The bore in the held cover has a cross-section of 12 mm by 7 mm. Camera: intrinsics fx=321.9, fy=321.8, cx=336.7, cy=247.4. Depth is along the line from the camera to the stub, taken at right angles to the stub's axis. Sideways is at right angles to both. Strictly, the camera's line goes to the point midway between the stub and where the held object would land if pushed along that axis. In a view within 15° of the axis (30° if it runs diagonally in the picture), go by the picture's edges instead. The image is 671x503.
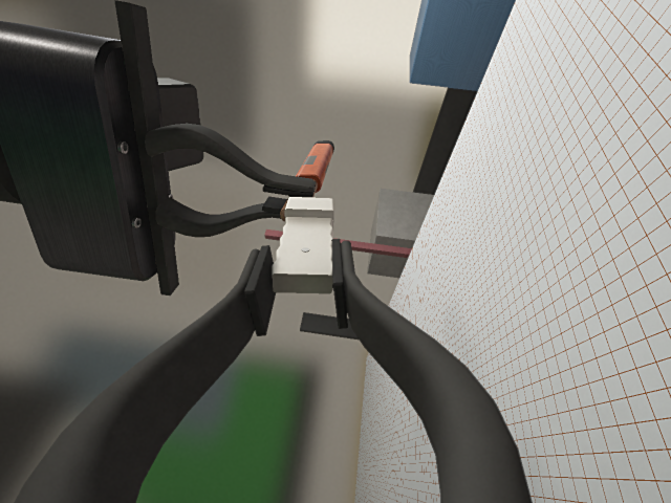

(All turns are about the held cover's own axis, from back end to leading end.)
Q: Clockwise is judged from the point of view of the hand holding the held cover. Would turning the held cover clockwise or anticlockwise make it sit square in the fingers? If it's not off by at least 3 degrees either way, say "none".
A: anticlockwise

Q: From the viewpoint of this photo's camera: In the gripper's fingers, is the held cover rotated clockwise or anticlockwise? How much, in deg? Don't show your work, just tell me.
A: clockwise, 8 degrees

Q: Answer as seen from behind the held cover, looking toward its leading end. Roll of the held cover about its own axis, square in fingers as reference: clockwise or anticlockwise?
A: clockwise
